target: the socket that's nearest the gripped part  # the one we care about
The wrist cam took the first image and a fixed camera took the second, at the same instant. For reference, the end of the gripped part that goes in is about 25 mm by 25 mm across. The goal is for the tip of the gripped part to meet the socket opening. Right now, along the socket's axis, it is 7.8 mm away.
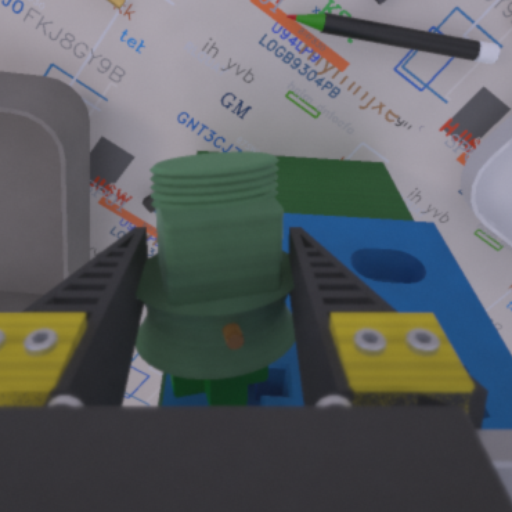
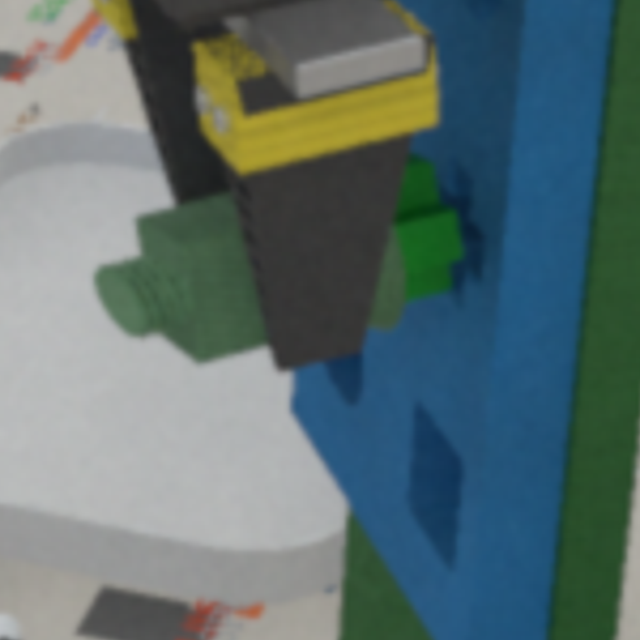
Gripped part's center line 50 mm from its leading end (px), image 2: (179, 286)
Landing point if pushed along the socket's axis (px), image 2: (473, 215)
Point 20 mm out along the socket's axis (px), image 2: (355, 242)

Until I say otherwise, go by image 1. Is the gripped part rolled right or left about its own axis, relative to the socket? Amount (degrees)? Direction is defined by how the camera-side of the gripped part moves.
Right, 14°

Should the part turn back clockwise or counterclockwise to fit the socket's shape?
clockwise
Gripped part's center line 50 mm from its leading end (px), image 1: (216, 206)

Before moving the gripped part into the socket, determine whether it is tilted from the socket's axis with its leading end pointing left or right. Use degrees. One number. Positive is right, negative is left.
4
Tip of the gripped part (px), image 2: (433, 219)
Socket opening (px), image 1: (243, 377)

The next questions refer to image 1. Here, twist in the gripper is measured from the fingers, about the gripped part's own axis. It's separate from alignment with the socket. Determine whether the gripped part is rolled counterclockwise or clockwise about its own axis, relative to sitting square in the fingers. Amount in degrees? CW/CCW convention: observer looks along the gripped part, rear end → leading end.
Counterclockwise, 14°
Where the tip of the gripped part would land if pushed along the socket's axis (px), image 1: (216, 397)
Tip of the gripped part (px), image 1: (218, 377)
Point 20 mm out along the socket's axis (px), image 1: (249, 324)

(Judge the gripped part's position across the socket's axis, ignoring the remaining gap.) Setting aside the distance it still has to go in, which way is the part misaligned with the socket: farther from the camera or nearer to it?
Nearer

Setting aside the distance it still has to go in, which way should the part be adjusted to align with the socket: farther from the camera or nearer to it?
Farther
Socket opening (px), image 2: (455, 232)

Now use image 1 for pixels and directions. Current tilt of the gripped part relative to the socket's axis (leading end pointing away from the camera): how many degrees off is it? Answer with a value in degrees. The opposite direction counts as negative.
-7

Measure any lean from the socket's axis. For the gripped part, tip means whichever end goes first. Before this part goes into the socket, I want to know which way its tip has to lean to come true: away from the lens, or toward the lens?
Away from the lens

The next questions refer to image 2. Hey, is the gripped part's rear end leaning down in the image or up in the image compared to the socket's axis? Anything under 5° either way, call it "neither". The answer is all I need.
Down

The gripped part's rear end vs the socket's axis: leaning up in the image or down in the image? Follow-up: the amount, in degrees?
Down, 8°

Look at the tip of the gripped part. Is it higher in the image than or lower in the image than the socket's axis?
Higher
